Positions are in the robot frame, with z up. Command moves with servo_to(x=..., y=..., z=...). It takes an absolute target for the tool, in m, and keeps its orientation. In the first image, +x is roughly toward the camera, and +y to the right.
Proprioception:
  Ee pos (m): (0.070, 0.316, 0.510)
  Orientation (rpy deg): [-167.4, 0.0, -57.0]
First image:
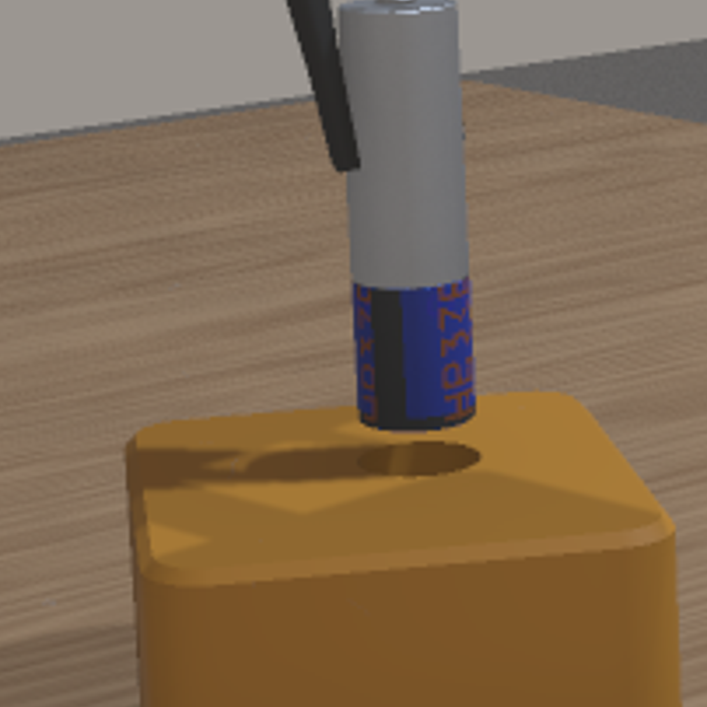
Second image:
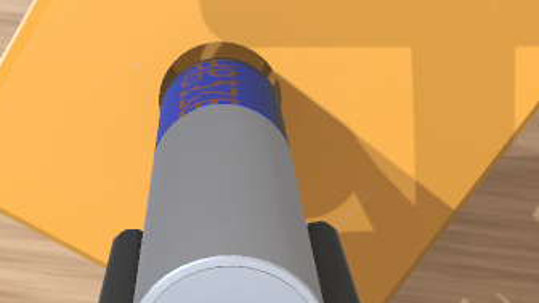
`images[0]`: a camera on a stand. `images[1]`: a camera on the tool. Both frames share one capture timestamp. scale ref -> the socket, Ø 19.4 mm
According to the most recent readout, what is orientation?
[-167.4, 0.0, -57.0]
